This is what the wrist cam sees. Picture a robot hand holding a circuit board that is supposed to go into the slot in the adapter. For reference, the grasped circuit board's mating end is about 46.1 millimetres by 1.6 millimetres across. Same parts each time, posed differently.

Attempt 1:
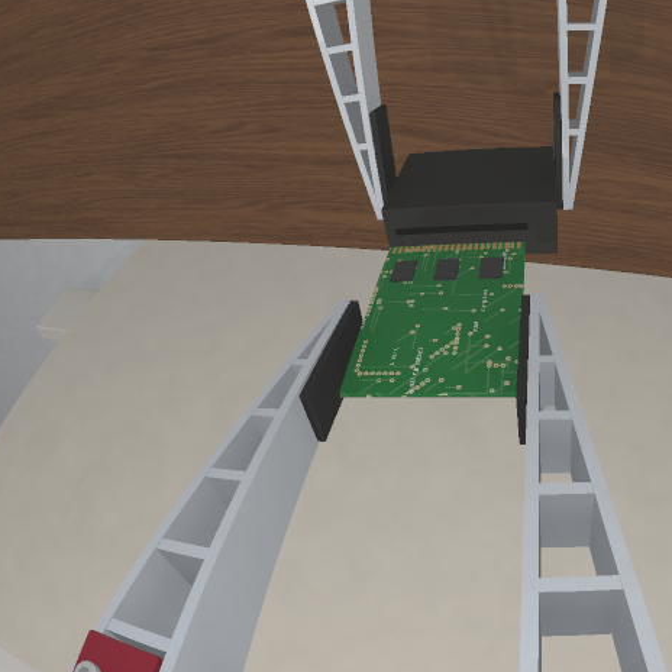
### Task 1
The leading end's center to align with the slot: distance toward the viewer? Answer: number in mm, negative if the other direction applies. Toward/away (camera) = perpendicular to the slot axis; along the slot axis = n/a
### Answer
0
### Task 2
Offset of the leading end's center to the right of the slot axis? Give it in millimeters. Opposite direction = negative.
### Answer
0
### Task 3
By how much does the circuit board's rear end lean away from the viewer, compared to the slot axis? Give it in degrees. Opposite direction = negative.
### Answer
0
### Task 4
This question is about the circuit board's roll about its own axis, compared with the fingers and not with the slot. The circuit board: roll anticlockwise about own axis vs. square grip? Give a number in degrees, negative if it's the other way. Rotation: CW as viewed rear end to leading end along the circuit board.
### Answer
0
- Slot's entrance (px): (460, 228)

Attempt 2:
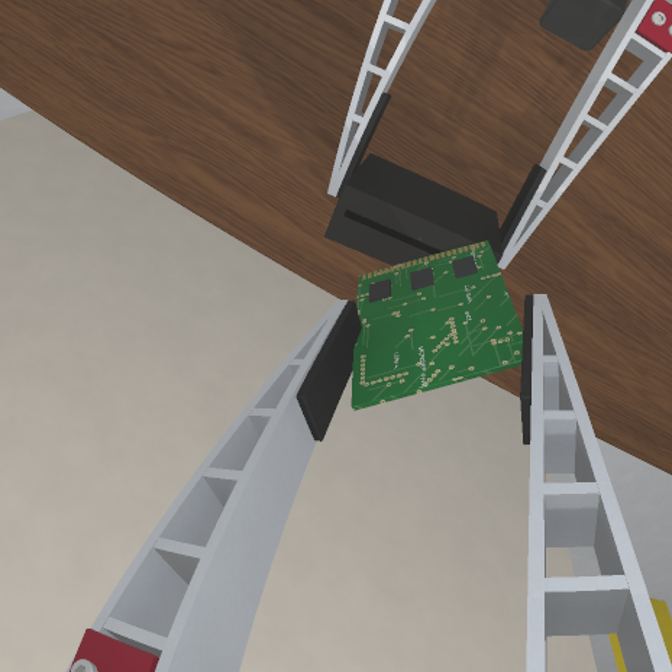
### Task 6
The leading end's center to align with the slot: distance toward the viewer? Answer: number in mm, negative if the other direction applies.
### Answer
+3
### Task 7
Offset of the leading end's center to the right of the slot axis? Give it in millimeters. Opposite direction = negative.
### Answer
+8
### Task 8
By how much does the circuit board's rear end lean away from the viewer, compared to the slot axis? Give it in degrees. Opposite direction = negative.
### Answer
+2
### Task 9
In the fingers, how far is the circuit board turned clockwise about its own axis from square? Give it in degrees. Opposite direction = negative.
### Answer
-7
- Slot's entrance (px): (405, 238)
